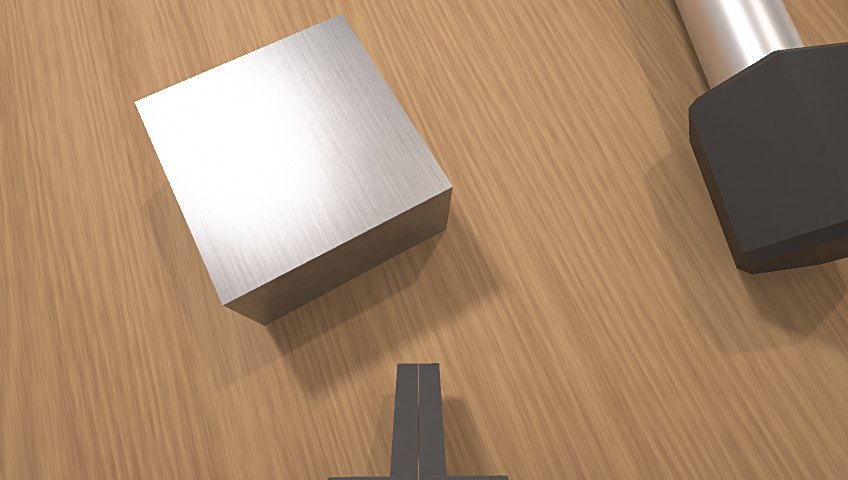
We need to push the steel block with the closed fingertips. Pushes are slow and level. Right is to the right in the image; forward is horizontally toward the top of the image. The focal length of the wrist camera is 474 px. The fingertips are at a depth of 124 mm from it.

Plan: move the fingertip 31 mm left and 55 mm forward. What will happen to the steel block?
It slides along with almost no turn.

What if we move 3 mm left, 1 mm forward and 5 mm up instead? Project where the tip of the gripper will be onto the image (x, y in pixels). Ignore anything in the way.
(405, 381)

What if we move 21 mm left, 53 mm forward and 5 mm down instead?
(350, 203)
